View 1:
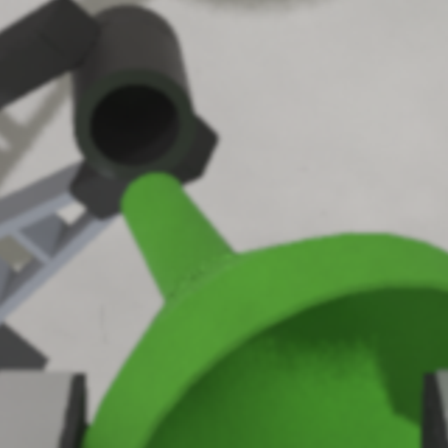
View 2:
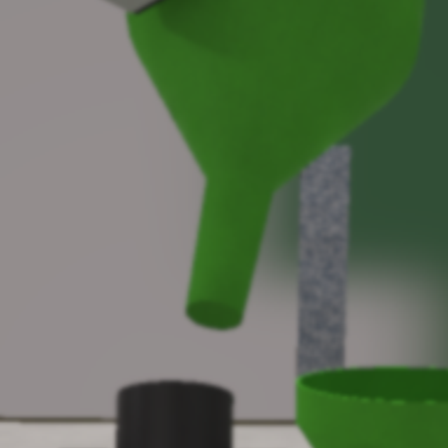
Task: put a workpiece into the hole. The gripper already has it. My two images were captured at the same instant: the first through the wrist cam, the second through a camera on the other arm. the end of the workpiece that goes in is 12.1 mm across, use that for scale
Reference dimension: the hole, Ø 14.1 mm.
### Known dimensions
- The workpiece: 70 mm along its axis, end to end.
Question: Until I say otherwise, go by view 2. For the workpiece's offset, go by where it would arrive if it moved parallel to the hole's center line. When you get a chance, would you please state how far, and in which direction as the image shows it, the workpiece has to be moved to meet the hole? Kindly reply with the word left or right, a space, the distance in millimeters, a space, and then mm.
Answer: left 6.1 mm
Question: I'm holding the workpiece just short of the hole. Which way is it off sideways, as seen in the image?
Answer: Right.
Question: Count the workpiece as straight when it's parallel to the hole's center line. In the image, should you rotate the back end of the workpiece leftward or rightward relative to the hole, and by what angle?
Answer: Leftward, 9.6°
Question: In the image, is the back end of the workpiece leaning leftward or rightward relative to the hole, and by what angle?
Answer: Rightward, 9.6°
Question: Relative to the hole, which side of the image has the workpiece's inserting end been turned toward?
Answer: Left
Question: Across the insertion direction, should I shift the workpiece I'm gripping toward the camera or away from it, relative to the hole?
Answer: I should shift it away from the camera.
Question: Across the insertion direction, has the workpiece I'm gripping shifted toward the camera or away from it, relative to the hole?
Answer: It has shifted toward the camera.
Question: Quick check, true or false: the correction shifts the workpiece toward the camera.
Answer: False
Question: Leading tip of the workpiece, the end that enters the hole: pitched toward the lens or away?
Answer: Toward the lens
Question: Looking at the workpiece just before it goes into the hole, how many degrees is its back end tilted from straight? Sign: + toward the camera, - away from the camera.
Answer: -9.7°
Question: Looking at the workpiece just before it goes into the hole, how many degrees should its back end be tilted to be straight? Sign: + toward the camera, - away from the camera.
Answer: +9.7°
